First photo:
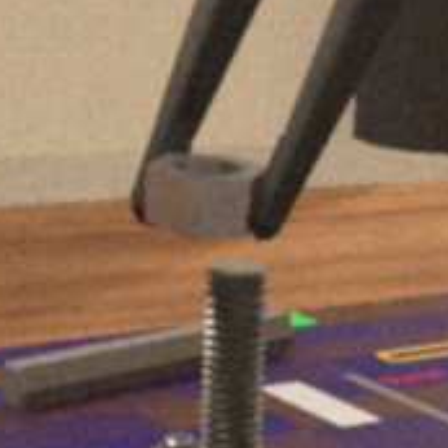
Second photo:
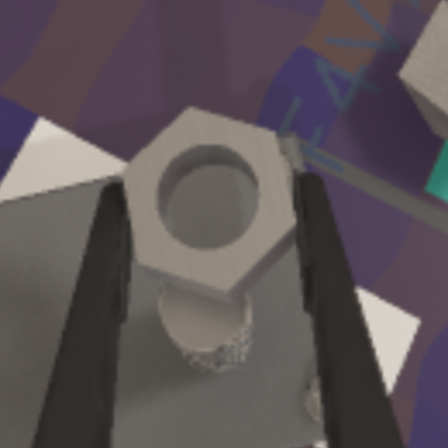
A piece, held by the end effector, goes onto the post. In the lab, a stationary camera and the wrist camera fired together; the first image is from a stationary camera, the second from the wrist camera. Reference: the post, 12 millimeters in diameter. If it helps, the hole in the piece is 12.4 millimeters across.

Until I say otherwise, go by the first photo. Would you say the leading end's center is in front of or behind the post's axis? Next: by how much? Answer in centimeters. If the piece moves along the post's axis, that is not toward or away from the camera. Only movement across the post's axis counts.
in front, 0.73 cm
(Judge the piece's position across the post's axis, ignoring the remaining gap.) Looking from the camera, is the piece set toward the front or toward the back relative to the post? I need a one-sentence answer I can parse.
It is set toward the front.
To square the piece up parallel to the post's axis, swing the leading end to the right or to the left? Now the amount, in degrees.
right, 1 degree
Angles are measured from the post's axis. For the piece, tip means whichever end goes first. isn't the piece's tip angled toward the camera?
no
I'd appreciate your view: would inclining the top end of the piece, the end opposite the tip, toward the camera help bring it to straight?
No
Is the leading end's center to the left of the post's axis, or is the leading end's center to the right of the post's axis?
left
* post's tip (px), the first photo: (237, 265)
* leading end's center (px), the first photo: (204, 223)
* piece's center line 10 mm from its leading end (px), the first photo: (207, 167)
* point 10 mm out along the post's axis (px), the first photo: (239, 210)
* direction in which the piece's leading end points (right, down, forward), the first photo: [-0.07, 0.89, 0.45]
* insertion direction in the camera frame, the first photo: [-0.04, 0.92, 0.40]
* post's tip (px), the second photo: (204, 302)
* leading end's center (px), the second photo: (215, 214)
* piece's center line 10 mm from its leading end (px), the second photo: (208, 196)
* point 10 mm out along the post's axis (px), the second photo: (200, 293)
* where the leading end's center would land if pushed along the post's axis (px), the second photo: (217, 226)
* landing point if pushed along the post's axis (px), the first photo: (203, 272)
